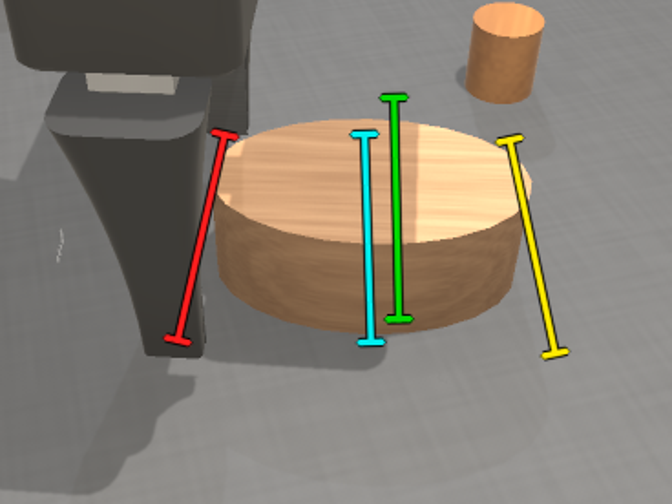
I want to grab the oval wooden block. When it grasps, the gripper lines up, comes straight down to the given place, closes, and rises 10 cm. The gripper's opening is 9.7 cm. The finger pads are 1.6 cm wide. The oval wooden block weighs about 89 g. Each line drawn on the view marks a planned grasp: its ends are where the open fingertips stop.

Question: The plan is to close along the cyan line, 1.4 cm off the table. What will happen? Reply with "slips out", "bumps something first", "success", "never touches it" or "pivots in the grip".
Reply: success
